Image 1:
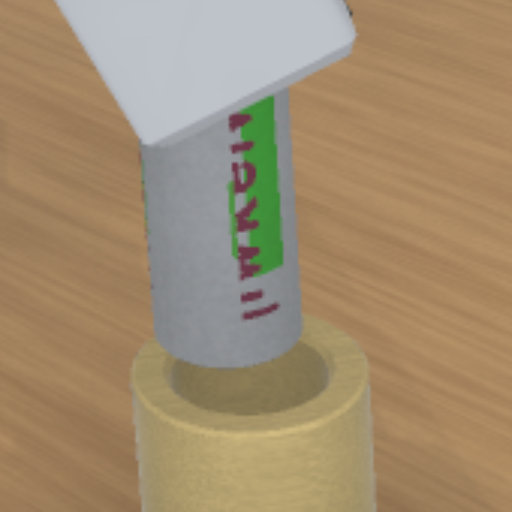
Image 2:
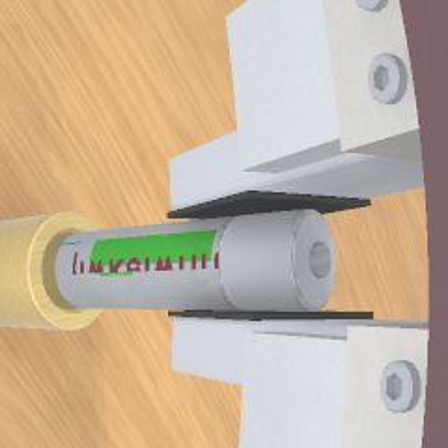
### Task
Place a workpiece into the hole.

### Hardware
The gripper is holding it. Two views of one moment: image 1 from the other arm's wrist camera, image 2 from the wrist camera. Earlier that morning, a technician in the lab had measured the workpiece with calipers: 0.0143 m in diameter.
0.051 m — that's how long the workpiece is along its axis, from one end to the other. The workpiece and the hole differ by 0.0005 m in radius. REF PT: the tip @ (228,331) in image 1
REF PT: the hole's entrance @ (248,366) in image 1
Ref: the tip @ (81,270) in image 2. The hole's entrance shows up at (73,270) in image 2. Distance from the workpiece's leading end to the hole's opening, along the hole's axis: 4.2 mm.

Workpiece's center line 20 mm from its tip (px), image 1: (215,144)
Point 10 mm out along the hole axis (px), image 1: (242,275)
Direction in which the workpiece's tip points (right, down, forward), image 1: [0.10, 0.95, 0.29]
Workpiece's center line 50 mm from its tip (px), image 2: (316,260)
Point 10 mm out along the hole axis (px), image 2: (109,269)
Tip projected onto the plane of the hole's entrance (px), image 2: (67,271)
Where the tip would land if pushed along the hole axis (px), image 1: (231,368)
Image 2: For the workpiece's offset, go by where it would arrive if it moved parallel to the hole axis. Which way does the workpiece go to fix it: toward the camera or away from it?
Away from the camera, 1.7 mm.
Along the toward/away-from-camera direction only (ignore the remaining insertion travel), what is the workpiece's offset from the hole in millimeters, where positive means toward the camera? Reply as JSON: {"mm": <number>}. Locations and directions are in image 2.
{"mm": 1.7}
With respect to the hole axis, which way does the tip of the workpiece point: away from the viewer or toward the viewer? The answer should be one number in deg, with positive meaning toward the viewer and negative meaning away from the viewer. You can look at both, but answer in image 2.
0
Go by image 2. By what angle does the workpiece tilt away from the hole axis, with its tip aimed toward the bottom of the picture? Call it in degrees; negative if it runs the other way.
0
